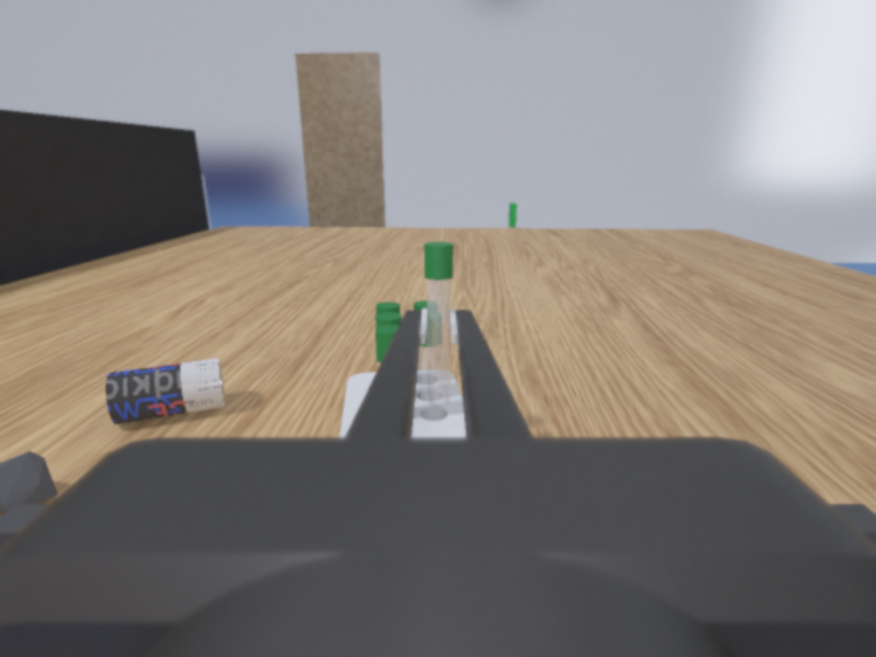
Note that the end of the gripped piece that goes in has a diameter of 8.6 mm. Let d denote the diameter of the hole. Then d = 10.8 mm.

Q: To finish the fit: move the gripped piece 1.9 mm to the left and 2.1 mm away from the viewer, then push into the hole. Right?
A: Not yet. That move goes the wrong way. Move the gripped piece 1.9 mm to the left and 2.1 mm toward the viewer. Then guide it straight in.

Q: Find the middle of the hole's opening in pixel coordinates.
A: [433, 414]

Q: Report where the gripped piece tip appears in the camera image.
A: [438, 406]

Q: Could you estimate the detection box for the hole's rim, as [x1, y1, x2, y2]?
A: [419, 407, 447, 420]

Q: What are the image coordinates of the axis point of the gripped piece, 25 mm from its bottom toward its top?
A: [438, 346]

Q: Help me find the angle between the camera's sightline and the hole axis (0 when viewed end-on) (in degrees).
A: 61

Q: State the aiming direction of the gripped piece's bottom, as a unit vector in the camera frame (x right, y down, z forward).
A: [0.00, 0.95, 0.32]

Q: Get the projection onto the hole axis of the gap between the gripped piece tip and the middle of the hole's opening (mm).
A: 2.1

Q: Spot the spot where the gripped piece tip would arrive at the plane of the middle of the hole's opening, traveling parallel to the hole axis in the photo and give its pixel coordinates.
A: [438, 411]
